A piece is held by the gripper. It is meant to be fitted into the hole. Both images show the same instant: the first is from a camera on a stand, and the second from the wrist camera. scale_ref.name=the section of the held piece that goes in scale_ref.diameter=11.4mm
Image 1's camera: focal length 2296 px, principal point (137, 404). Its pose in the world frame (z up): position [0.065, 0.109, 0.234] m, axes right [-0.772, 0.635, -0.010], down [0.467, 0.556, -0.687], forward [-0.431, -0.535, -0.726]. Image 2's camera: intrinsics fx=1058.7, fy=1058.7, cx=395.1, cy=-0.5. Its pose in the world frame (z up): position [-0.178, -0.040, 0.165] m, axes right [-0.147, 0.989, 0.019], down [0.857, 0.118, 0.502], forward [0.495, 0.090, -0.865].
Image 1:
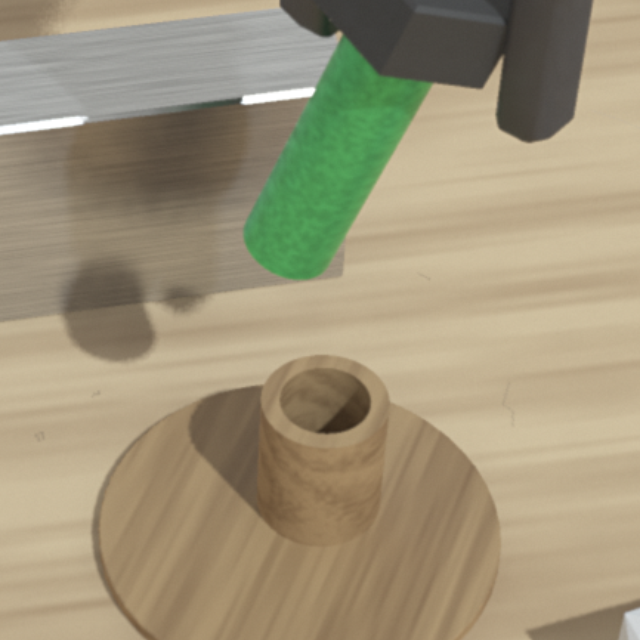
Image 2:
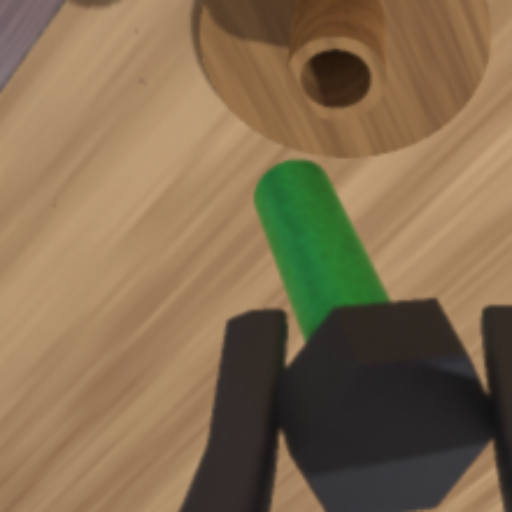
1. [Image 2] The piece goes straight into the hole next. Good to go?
No. Tilt the piece's back end 16 deg left and 9 deg farther from the camera, pivoting on its tip. Move the piece 5.7 mm right and 3.1 mm closer to the camera. Then slide it straight in.
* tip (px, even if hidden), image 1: (283, 250)
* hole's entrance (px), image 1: (325, 400)
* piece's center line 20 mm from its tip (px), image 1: (343, 140)
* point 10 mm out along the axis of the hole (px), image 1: (329, 345)
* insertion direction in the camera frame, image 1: [0.01, 0.69, 0.73]
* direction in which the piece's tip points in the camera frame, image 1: [-0.29, 0.58, 0.76]
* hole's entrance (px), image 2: (335, 79)
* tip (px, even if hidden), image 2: (290, 188)
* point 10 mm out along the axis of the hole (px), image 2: (334, 115)
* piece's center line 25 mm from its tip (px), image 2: (335, 293)
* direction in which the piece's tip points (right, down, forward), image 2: [-0.31, -0.37, 0.88]
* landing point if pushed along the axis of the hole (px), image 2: (300, 92)
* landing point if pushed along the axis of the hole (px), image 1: (276, 388)
